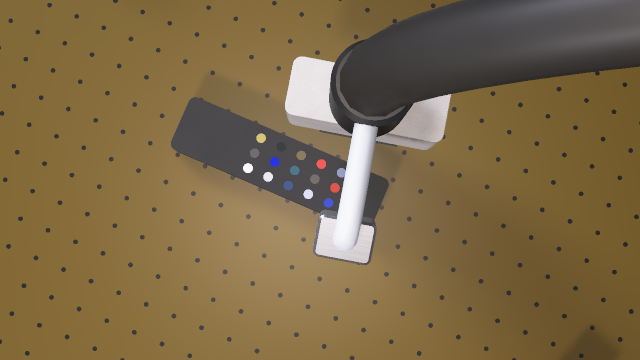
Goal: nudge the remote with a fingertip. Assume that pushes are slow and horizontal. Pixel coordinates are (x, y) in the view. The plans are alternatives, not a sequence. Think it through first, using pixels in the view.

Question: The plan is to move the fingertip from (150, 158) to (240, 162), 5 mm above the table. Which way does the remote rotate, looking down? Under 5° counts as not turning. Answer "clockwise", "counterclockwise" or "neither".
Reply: Center of mass: (280, 164)
Looking along the push, its line passes 1 mm left of the center of mass.
The fingertip meets that side 69° from head-on, so it slides along it, and the force ends up left of the center of mass.
That turns it clockwise.
Answer: clockwise

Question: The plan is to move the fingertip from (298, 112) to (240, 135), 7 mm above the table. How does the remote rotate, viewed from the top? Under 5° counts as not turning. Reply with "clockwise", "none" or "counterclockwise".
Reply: Center of mass: (280, 164)
Looking along the push, its line passes 31 mm right of the center of mass.
Pushing on the right turns it counterclockwise.
Answer: counterclockwise

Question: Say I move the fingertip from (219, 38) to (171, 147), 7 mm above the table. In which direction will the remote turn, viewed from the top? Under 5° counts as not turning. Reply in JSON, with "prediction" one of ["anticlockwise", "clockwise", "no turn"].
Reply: Center of mass: (280, 164)
Looking along the push, its line passes 79 mm right of the center of mass.
Pushing on the right turns it counterclockwise.
Answer: {"prediction": "anticlockwise"}

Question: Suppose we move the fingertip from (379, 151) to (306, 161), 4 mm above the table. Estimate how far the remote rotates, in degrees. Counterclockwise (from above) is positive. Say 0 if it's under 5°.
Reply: Center of mass: (280, 164)
The line of the push goes through the center of mass.
The fingertip meets that side 59° from head-on, so it slides along it, and the force ends up left of the center of mass.
That turns it clockwise.
Answer: -13

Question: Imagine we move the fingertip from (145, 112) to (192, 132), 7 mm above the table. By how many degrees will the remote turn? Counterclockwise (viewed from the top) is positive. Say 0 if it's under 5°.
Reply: Center of mass: (280, 164)
Looking along the push, its line passes 3 mm right of the center of mass.
That leaves almost no lever to turn it.
Answer: 0

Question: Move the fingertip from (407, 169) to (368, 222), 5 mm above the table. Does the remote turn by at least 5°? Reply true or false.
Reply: Center of mass: (280, 164)
Looking along the push, its line passes 78 mm left of the center of mass.
Pushing on the left turns it clockwise.
Answer: true
